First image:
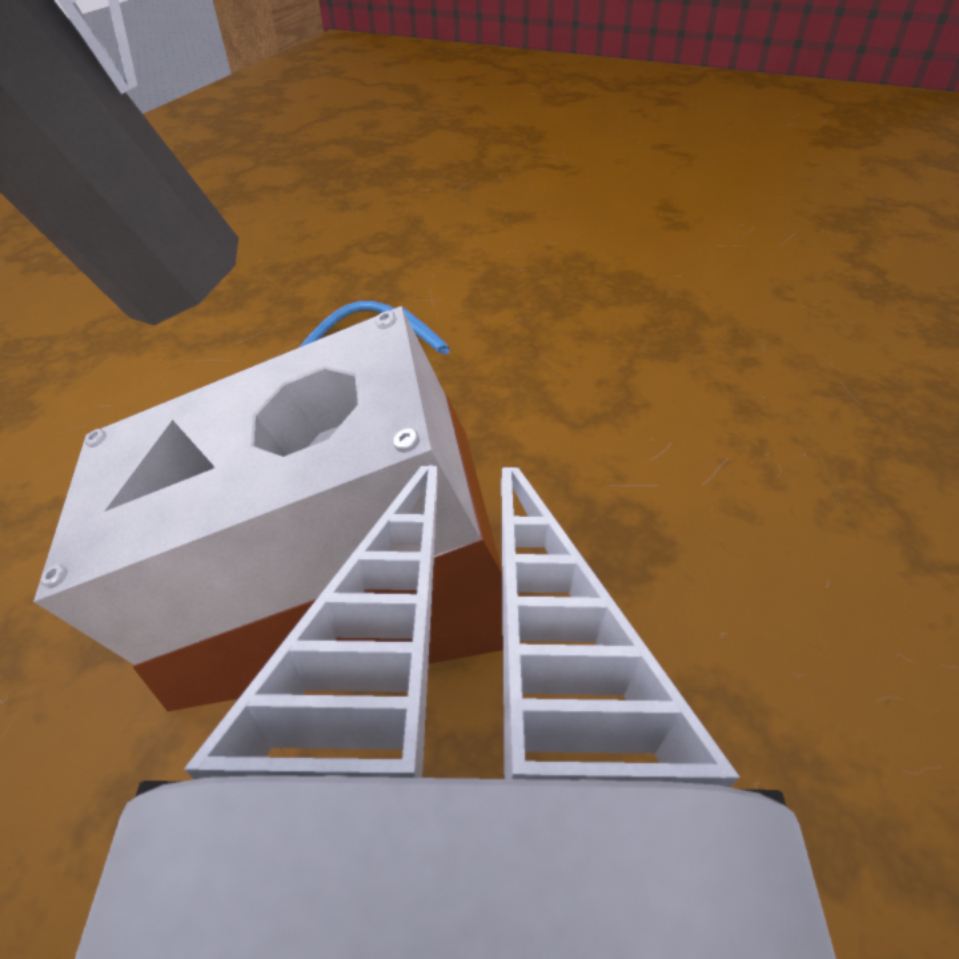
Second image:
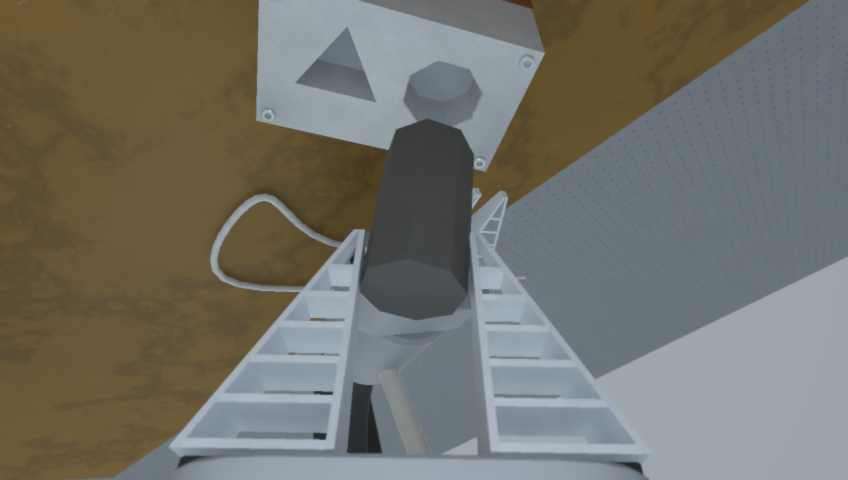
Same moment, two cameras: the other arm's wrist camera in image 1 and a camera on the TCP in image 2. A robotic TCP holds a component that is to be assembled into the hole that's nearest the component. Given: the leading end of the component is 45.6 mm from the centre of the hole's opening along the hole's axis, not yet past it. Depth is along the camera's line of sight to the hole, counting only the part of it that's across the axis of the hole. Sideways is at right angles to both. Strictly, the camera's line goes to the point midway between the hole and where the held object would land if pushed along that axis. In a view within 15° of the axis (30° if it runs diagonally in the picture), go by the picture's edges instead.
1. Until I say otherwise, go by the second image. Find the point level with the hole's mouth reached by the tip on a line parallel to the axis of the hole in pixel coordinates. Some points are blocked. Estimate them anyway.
(429, 85)
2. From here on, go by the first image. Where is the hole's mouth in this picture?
(304, 409)
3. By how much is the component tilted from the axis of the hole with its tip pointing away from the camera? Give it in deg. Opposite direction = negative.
1
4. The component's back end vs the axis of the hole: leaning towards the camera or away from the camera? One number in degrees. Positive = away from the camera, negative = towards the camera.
-1
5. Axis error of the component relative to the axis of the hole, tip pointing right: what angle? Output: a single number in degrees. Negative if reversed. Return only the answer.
5
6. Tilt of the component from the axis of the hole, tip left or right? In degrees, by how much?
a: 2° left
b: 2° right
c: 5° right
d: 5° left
c
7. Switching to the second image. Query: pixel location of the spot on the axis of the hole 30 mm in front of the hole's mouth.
(443, 140)
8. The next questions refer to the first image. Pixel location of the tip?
(184, 277)
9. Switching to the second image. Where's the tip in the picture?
(430, 154)
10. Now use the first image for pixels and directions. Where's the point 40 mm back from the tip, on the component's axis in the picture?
(44, 121)
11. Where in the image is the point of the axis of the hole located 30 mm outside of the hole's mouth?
(245, 326)
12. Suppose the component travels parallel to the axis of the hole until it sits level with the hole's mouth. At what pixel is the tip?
(282, 408)
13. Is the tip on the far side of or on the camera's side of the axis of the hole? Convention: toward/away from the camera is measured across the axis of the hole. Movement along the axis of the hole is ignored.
Far side
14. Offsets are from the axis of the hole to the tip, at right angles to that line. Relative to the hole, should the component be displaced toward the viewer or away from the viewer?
Toward the viewer
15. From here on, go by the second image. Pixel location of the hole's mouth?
(442, 97)
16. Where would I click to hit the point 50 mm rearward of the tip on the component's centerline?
(416, 263)
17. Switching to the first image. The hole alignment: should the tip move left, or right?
Right
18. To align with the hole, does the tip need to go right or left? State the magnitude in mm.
Right, 5 mm
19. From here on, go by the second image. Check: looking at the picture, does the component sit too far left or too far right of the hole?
Too far left
